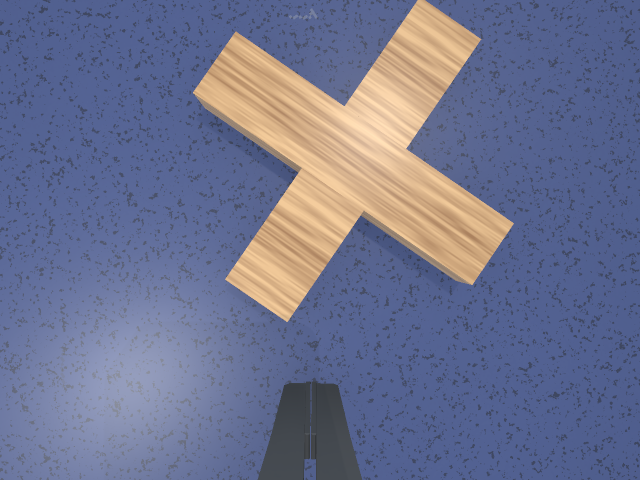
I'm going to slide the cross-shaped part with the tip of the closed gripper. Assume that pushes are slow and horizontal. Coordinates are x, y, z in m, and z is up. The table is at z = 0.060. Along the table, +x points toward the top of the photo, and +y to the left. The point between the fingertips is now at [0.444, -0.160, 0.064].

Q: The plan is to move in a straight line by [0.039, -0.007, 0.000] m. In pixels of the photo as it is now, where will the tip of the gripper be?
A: [342, 230]

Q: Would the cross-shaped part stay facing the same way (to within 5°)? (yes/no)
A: no
